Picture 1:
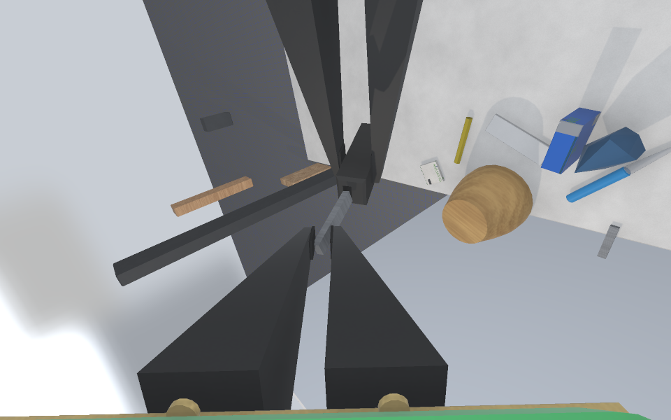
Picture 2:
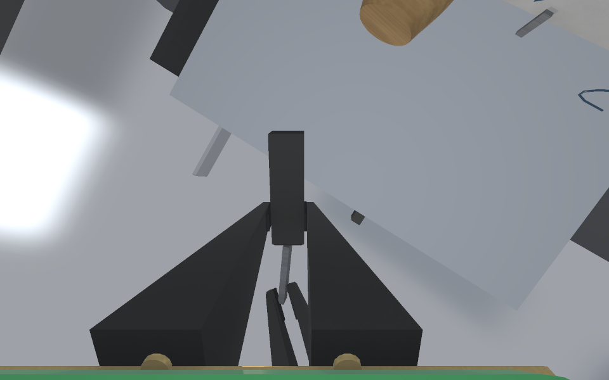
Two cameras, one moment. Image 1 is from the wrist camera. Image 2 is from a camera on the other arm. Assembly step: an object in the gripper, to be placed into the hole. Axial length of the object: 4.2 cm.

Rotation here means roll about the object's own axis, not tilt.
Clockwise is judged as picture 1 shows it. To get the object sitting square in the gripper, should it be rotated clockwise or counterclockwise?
clockwise
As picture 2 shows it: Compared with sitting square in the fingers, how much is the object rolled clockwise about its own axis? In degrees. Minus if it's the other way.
17
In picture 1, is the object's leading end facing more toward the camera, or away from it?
away
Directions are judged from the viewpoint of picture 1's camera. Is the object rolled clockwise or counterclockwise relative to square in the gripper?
counterclockwise
